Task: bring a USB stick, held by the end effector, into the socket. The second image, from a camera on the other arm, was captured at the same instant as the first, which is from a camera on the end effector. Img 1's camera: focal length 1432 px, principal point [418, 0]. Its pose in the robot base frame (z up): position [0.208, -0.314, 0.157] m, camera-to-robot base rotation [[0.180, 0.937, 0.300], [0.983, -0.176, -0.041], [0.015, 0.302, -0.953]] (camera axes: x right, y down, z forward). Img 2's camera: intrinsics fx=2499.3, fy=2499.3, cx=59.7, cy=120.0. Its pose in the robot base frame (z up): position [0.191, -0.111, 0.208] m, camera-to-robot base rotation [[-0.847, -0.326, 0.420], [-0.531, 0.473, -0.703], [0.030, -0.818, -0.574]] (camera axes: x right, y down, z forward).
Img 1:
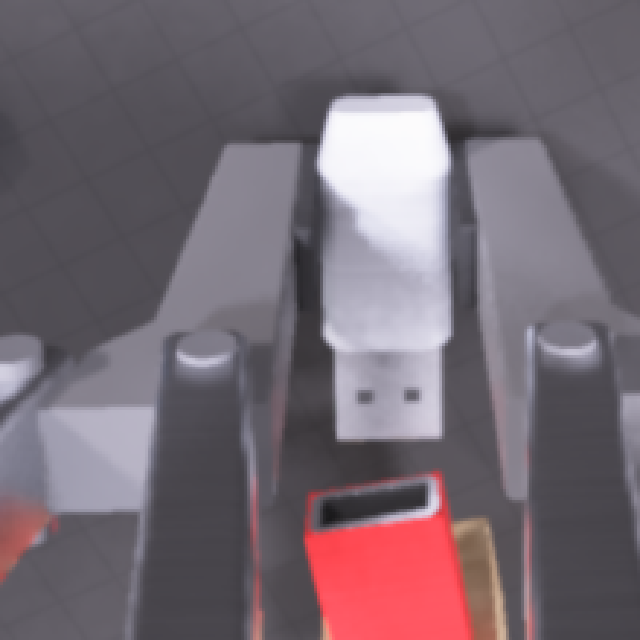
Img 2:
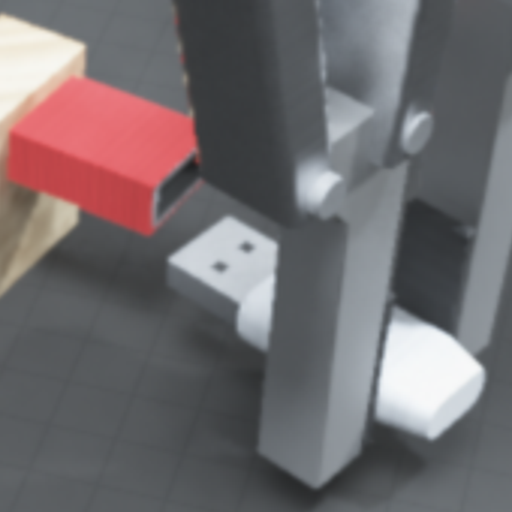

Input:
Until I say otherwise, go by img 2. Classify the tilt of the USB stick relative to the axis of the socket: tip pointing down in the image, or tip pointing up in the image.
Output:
up
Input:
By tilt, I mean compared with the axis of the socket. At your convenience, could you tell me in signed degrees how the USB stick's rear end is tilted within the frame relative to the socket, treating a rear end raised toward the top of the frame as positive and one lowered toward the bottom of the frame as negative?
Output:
-8°
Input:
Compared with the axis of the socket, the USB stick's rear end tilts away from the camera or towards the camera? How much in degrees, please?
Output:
6° towards
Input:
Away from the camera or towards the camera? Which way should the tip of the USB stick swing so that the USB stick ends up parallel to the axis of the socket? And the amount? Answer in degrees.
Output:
6° towards
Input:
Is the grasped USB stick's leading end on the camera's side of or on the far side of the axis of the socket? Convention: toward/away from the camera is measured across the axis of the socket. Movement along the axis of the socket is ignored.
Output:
far side
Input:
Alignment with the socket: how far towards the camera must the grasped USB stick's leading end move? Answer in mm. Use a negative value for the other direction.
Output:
+3
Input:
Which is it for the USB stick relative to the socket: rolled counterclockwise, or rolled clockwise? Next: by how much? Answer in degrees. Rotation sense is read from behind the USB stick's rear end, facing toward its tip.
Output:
1° counterclockwise
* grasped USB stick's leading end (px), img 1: [389, 429]
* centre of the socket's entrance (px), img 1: [374, 504]
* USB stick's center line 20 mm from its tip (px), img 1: [386, 271]
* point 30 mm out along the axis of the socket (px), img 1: [320, 266]
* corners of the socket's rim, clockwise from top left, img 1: [321, 499], [428, 482], [429, 509], [318, 527]
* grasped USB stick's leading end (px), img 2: [196, 249]
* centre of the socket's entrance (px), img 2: [181, 181]
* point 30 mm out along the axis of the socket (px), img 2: [397, 264]
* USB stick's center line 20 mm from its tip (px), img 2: [323, 325]
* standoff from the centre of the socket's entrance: 4 mm
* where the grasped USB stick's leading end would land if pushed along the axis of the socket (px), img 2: [168, 238]
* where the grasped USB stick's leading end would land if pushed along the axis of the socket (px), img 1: [396, 459]
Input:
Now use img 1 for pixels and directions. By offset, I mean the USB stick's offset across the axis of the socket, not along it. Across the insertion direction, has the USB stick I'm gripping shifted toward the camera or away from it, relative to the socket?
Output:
It has shifted away from the camera.
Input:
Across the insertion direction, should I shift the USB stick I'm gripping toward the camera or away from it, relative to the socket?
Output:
I should shift it toward the camera.
